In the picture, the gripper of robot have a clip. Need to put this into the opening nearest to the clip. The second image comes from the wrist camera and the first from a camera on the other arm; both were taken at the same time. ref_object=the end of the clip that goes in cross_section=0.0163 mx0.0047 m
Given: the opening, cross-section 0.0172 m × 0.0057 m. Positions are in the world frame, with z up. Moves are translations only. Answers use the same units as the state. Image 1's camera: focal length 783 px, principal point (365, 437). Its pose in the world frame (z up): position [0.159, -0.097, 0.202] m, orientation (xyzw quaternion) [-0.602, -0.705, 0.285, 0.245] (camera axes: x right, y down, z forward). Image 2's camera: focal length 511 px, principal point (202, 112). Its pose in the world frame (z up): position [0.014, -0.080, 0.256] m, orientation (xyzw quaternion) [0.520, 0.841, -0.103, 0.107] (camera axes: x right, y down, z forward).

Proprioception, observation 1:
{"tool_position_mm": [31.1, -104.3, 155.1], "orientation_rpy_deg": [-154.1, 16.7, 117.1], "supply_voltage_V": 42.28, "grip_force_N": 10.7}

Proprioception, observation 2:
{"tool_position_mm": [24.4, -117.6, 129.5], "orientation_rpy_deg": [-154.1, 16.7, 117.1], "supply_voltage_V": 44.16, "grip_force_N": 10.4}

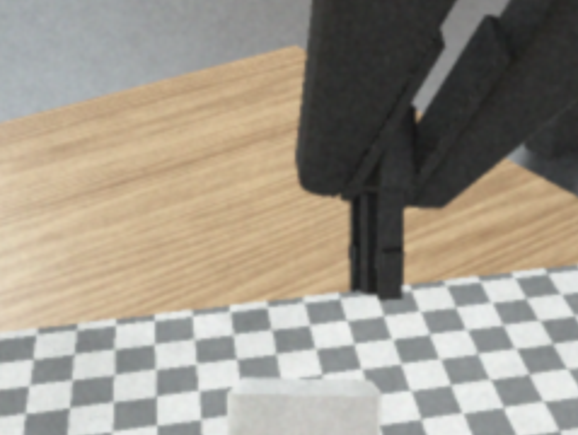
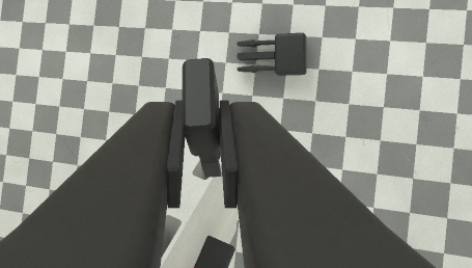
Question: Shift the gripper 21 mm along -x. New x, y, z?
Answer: [3.4, -117.6, 129.5]
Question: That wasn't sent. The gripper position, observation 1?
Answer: [31.1, -104.3, 155.1]
